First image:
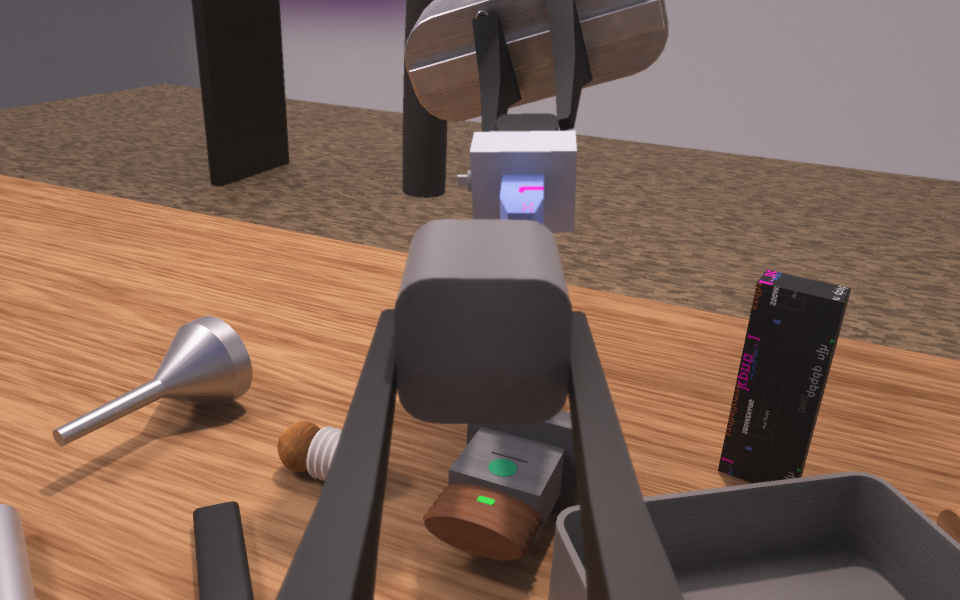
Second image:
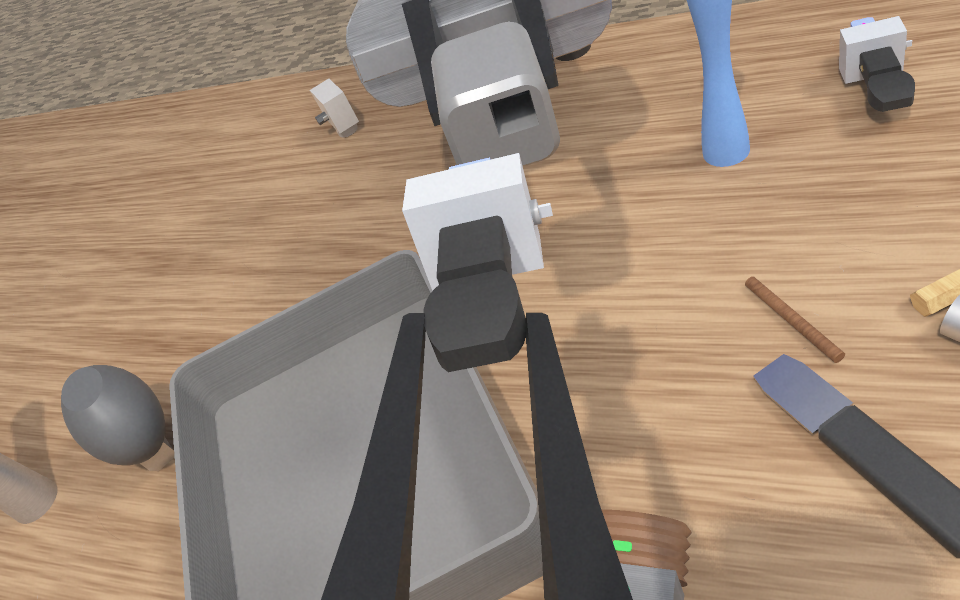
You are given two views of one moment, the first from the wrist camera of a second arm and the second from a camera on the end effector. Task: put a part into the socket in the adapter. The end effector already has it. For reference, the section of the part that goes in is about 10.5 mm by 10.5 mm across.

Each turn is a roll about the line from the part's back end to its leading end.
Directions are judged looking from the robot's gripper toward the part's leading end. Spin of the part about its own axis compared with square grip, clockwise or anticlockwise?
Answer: Anticlockwise
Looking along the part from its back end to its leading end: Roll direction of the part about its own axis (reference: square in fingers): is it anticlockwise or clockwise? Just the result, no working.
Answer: Anticlockwise
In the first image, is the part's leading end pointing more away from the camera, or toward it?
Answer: Toward
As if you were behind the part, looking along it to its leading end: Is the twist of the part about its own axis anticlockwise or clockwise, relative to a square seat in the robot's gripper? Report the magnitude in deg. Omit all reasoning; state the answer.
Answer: Anticlockwise, 15°
